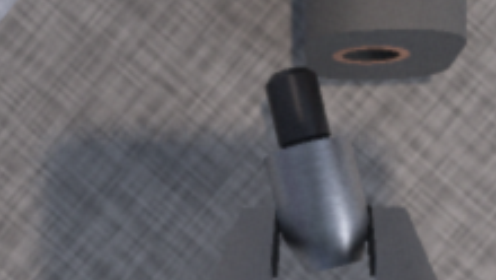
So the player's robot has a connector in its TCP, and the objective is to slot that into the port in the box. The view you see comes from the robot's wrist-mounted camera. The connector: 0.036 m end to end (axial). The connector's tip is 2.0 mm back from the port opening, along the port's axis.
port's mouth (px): [371, 55]
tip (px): [288, 72]
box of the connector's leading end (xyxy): [270, 66, 306, 78]
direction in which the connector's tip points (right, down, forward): [-0.23, -0.97, -0.01]
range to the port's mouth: 14.9 cm
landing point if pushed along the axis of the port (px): [288, 61]
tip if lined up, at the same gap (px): [371, 66]

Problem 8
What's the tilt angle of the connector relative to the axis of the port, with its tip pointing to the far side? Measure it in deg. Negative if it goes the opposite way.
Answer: 0
